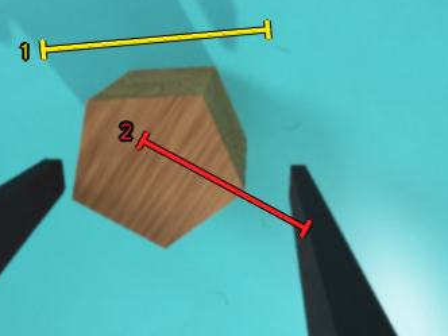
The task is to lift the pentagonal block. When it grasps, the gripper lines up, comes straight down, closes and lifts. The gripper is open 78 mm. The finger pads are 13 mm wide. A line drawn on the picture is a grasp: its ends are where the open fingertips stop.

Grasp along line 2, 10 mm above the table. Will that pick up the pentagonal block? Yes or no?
No
